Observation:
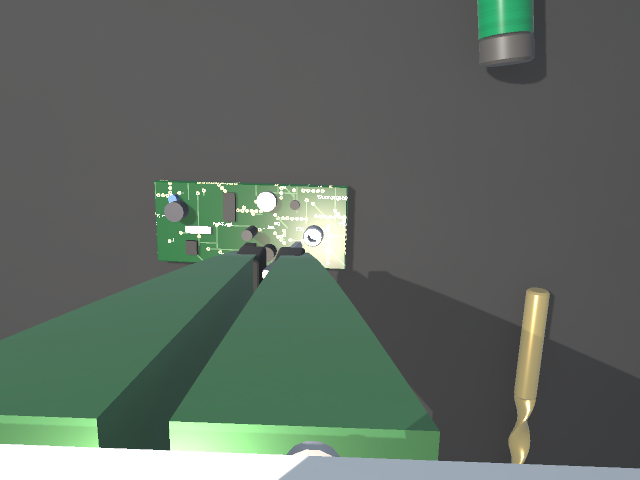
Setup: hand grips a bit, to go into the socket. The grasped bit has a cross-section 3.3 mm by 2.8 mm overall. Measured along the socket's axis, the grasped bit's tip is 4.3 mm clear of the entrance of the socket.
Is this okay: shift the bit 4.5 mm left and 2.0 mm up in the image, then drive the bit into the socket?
No. That move goes the wrong way. Tilt the bit's back end 4.9 deg right, pivoting on its tip. Shift the bit 4.5 mm right and 2.0 mm up in the image. Then slide it straight in.
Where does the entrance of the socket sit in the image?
(312, 237)
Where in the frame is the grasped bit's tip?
(298, 245)
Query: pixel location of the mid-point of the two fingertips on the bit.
(272, 263)
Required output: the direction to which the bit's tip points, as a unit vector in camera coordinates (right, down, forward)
[0.19, -0.20, 0.96]
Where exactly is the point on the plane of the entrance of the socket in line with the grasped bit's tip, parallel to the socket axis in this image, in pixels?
(300, 242)
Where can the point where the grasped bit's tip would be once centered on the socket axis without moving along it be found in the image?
(311, 240)
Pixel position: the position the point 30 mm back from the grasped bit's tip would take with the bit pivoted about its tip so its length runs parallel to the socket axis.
(283, 268)
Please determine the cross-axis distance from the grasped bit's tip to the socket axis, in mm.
4.9 mm
